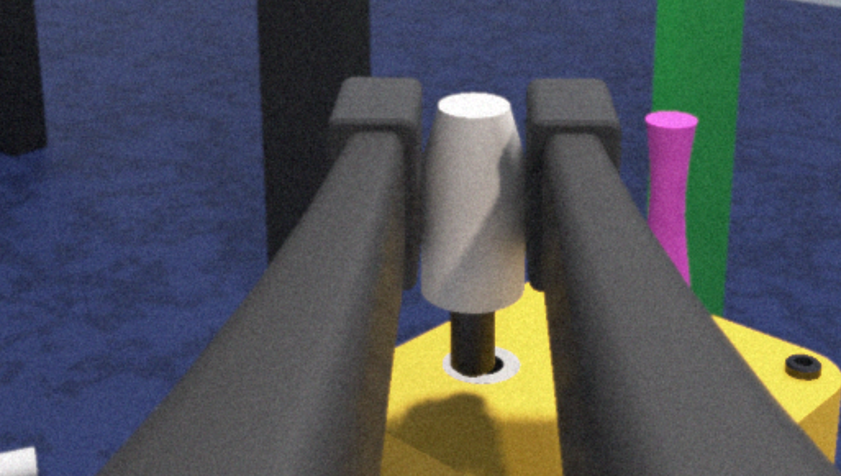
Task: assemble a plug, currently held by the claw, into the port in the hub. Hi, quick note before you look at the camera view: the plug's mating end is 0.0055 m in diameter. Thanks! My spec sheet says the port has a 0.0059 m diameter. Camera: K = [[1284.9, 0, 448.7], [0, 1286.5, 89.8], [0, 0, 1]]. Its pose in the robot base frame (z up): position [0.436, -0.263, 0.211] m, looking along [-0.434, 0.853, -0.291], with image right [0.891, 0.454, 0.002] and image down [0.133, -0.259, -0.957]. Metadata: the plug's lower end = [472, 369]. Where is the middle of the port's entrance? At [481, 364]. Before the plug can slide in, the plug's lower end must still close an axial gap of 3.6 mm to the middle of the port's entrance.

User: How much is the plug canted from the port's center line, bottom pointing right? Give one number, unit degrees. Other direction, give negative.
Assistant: 0
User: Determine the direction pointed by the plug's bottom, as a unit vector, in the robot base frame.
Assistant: [-0.01, 0.03, -1.00]
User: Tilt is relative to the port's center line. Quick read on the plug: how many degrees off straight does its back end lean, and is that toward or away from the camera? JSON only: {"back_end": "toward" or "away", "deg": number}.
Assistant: {"back_end": "toward", "deg": 2}
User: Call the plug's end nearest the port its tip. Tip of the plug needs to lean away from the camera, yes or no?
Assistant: No
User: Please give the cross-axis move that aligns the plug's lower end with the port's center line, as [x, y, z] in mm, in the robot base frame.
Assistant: [-2.3, 7.4, 0.0]
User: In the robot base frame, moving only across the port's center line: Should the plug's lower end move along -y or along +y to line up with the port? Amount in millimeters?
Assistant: +y, 7 mm
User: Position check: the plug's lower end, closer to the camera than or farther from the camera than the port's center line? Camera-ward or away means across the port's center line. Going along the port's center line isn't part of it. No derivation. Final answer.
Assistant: closer
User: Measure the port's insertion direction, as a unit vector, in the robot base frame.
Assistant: [0.00, 0.00, -1.00]
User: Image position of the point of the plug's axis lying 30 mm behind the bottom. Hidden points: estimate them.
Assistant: [473, 139]
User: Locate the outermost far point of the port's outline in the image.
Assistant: [481, 353]
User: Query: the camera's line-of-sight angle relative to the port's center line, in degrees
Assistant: 61°
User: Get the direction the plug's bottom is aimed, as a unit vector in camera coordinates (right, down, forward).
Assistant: [0.00, 0.95, 0.32]
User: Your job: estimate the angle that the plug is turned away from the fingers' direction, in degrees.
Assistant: 88°
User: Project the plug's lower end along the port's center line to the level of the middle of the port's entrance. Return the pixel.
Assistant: [472, 394]
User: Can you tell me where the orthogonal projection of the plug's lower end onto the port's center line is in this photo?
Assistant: [481, 339]
